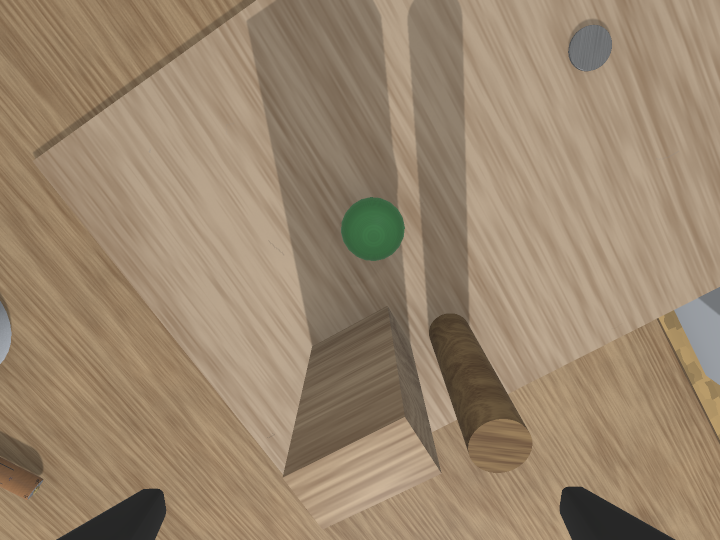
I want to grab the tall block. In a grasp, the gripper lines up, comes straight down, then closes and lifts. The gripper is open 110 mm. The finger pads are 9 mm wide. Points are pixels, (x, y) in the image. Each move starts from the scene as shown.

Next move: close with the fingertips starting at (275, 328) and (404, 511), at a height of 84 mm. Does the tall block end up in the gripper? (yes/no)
yes

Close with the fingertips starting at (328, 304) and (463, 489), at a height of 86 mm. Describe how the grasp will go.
It's held firmly, and lifts cleanly.

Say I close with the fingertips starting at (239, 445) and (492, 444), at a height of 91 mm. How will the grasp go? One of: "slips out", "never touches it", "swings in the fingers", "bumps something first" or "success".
bumps something first
